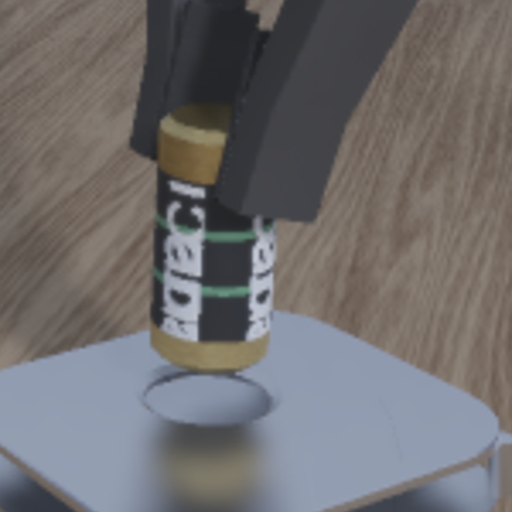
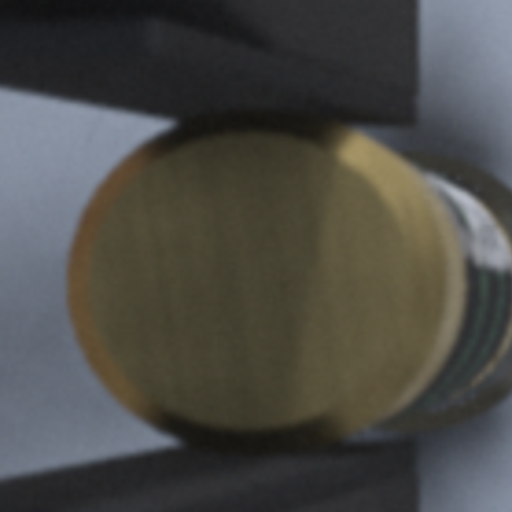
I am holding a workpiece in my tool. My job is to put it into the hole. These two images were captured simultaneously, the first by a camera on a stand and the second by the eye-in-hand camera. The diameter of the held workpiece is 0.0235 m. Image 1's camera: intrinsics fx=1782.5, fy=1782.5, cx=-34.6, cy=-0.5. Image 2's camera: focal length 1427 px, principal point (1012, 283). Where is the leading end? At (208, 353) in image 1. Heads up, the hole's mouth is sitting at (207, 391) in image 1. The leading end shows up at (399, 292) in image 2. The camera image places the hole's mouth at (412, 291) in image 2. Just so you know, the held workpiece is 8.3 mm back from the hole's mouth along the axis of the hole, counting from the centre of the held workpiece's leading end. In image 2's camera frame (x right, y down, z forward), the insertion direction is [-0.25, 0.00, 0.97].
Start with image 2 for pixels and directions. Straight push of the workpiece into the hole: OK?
Yes. It's lined up and straight, so guide it straight in.
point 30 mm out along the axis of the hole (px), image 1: (209, 250)
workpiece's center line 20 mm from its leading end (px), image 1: (213, 258)
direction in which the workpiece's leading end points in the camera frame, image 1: [-0.02, 0.97, 0.23]
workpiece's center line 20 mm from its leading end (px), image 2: (353, 288)
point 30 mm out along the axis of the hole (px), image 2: (356, 293)
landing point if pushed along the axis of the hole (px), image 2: (412, 291)
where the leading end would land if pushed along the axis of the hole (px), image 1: (207, 392)
